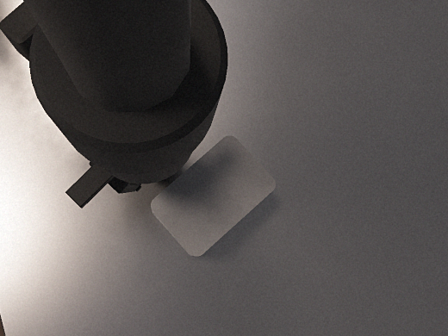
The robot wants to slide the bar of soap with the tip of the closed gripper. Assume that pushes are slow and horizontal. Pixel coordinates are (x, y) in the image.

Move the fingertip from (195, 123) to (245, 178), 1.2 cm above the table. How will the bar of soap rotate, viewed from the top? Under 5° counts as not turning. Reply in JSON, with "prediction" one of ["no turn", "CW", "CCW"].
{"prediction": "CW"}
